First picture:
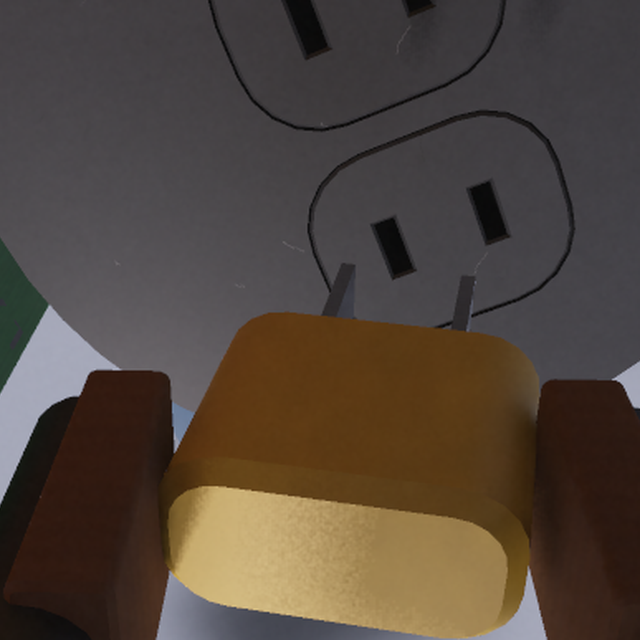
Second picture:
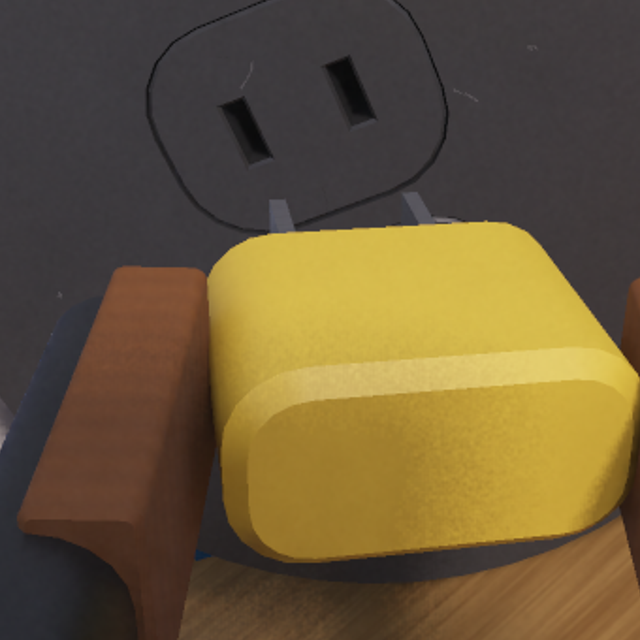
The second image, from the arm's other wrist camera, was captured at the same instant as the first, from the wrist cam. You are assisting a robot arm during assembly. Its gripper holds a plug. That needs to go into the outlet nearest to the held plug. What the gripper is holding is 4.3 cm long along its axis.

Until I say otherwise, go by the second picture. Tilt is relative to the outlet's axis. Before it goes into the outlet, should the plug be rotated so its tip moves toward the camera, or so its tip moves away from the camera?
It should be rotated so its tip moves toward the camera.
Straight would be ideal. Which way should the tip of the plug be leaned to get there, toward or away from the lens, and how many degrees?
Toward the lens, 5.6°
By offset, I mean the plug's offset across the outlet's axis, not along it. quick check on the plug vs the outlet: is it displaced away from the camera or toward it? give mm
away from the camera, 1.1 mm
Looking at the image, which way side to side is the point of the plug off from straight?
Left
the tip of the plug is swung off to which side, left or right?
left
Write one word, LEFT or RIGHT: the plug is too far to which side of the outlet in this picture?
RIGHT
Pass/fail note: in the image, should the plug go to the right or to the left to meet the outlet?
To the left
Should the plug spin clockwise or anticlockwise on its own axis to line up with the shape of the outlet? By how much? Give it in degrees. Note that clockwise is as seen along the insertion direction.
Anticlockwise, 23.0°
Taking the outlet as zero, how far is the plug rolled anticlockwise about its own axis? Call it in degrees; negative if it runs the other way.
-23.0
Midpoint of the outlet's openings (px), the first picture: [441, 230]
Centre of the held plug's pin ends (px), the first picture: [406, 294]
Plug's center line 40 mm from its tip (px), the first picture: [340, 537]
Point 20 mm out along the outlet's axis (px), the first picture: [456, 296]
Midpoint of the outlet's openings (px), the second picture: [297, 114]
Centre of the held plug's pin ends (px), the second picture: [343, 225]
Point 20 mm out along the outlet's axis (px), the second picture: [284, 189]
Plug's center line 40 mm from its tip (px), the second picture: [434, 445]
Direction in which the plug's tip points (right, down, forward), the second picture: [-0.18, -0.45, 0.87]
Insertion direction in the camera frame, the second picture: [0.01, -0.53, 0.85]
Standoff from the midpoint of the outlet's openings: 0.0238 m
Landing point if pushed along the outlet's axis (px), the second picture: [349, 130]
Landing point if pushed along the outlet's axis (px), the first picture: [395, 215]
